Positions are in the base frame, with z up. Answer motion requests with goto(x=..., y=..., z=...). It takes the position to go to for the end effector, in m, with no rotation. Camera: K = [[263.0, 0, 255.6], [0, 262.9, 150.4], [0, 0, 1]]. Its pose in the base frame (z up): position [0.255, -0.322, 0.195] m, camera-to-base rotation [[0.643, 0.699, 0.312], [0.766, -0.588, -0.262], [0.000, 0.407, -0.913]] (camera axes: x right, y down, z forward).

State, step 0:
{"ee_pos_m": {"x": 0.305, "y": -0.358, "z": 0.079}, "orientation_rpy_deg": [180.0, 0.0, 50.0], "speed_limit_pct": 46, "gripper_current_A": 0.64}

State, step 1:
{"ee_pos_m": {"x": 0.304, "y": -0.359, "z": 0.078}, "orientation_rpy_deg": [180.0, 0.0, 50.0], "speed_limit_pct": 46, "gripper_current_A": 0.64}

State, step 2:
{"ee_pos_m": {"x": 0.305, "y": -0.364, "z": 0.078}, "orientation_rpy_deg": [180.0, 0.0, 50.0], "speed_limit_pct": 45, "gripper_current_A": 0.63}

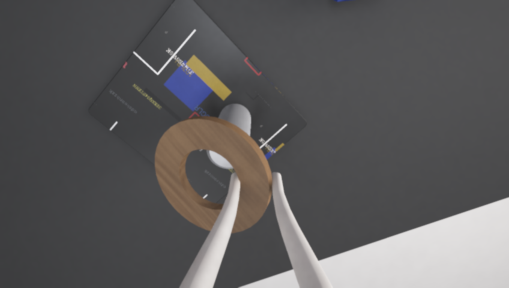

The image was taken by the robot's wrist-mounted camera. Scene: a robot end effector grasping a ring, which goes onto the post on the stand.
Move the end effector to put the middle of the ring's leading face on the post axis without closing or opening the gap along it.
goto(x=0.302, y=-0.353, z=0.078)
